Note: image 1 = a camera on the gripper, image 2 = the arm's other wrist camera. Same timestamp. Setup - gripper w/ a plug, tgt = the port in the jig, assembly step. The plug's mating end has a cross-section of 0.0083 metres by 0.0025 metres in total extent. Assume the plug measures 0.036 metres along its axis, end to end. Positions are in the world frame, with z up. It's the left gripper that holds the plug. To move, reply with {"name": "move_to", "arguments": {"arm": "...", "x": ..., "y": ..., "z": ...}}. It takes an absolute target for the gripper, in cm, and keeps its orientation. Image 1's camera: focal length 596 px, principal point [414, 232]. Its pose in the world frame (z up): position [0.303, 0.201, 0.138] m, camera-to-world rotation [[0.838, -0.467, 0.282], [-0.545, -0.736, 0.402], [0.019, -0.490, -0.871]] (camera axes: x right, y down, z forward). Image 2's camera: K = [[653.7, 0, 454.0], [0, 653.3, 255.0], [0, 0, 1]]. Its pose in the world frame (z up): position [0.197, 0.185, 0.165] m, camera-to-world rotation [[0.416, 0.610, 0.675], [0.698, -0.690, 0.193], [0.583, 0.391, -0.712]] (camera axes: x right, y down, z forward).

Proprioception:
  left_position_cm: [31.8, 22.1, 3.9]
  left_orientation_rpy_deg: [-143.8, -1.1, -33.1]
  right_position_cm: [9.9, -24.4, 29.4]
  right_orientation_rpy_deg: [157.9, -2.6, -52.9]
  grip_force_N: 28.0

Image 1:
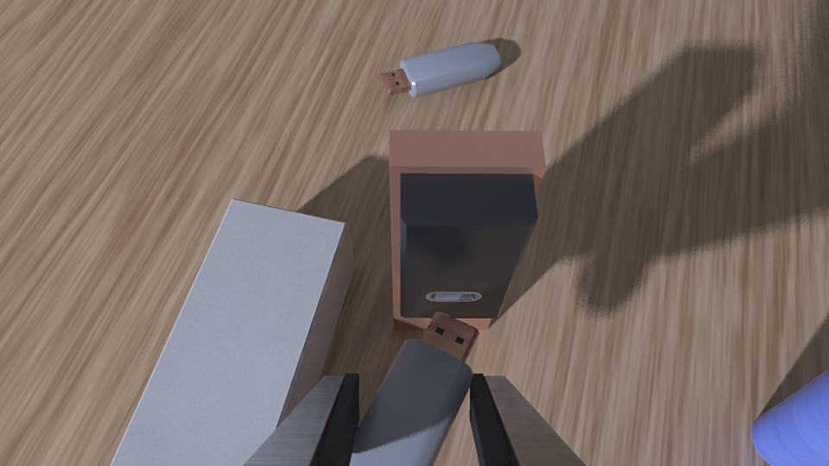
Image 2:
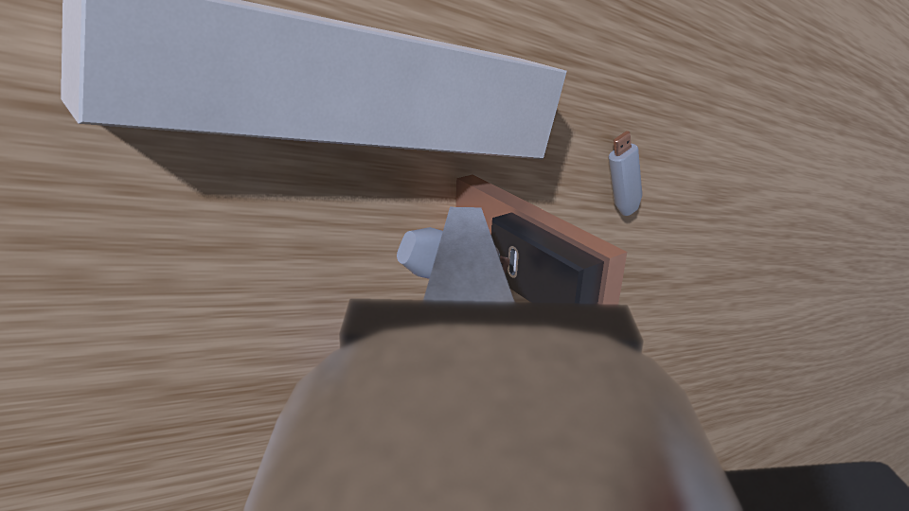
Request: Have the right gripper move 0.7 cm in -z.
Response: {"name": "move_to", "arguments": {"arm": "right", "x": 9.9, "y": -24.4, "z": 28.7}}
